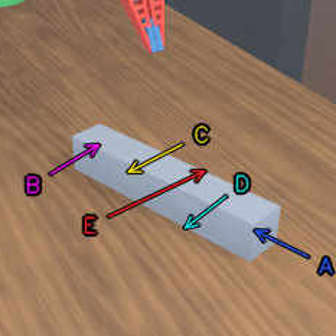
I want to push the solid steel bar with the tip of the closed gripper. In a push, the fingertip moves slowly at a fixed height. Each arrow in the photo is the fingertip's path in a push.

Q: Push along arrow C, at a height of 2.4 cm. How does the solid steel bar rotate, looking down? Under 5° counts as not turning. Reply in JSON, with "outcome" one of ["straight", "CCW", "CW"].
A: {"outcome": "CCW"}
